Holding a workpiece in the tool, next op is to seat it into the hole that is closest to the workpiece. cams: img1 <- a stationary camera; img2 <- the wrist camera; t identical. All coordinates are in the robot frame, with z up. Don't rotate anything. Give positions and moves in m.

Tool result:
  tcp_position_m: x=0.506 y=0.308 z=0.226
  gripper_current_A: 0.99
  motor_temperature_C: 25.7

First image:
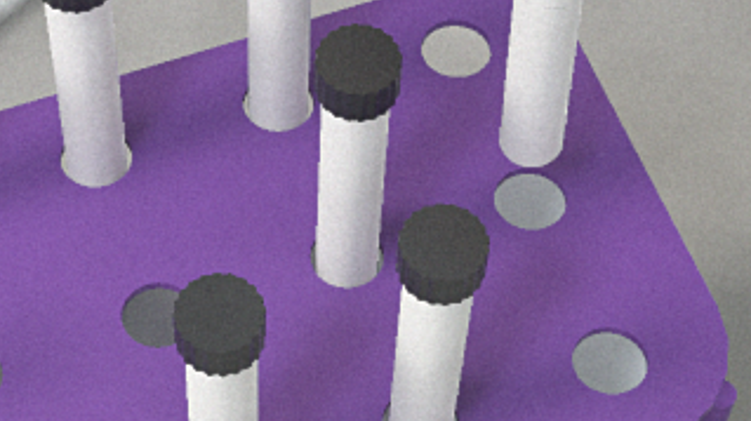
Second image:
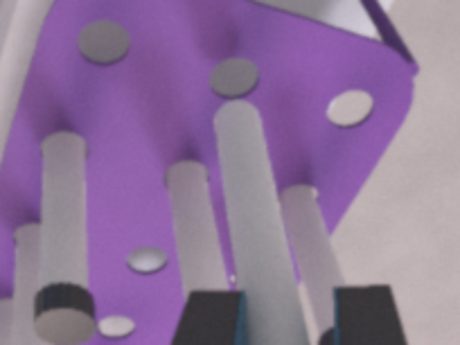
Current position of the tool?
x=0.506 y=0.308 z=0.226
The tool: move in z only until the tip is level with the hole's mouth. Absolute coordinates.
x=0.506 y=0.308 z=0.212
